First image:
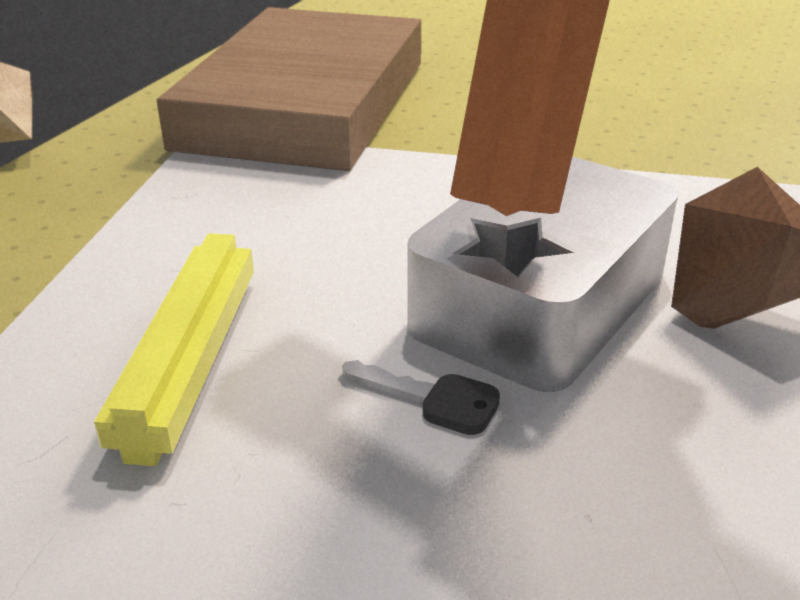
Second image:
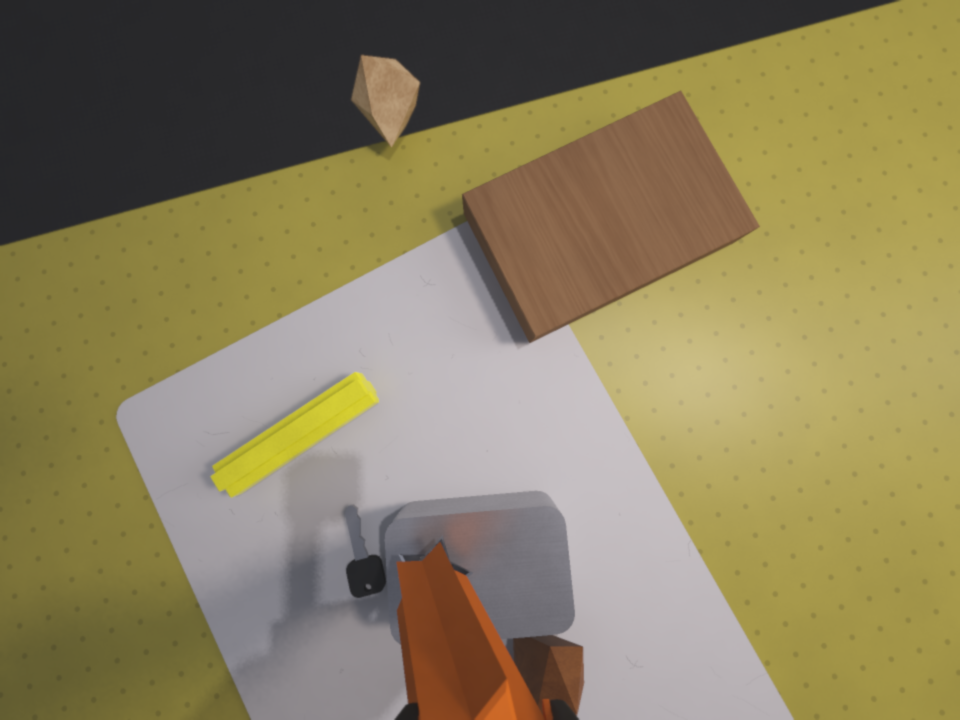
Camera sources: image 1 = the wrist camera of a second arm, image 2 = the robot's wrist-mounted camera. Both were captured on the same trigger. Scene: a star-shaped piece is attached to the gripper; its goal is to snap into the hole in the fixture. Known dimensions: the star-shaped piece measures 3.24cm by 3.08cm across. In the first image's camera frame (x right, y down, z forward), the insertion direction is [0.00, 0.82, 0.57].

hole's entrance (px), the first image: [510, 243]
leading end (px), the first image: [502, 201]
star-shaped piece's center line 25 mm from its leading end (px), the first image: [520, 118]
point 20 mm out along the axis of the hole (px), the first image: [515, 183]
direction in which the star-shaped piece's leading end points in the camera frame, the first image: [-0.16, 0.91, 0.38]
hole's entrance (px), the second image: [432, 576]
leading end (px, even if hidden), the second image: [428, 580]
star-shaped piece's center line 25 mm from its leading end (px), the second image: [437, 608]
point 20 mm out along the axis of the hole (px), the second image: [427, 597]
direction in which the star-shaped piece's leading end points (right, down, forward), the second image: [-0.26, 0.10, 0.96]
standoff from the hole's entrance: 13.0 mm
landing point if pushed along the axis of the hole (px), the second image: [432, 568]
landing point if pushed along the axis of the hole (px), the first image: [500, 239]

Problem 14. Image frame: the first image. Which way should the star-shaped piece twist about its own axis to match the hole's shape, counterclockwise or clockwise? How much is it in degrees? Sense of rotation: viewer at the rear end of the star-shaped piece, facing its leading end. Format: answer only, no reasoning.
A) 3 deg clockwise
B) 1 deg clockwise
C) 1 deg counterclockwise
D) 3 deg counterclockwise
D

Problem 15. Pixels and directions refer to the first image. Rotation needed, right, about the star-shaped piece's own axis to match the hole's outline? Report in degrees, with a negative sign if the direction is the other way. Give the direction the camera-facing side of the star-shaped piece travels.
3

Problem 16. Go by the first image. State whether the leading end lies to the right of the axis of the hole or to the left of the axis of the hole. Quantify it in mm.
left, 3.4 mm

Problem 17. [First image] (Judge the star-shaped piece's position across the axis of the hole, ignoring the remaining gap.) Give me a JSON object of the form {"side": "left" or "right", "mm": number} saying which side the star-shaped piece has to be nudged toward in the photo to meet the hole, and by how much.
{"side": "right", "mm": 3.4}

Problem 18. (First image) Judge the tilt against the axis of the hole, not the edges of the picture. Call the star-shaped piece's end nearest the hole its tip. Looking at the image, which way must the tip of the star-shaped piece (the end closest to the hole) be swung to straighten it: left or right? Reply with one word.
right

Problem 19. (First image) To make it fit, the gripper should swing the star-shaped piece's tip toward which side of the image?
Right

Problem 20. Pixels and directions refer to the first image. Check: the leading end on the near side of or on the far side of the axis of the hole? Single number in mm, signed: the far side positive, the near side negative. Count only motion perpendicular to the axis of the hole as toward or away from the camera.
1.7

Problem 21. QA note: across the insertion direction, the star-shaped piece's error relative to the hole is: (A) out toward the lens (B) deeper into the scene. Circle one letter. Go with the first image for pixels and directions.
B

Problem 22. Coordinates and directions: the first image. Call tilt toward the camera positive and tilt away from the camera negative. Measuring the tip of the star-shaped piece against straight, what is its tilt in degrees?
+13°

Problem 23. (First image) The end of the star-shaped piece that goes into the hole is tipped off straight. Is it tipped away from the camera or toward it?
toward

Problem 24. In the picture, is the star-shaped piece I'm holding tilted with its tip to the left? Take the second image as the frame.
Yes

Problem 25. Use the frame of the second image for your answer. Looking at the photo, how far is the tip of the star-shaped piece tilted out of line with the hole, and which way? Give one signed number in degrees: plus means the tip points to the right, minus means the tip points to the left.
-15°

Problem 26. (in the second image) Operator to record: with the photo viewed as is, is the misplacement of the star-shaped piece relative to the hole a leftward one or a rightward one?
Leftward

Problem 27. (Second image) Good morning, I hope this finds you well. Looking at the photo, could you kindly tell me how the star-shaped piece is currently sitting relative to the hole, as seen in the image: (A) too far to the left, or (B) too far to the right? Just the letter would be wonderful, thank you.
A
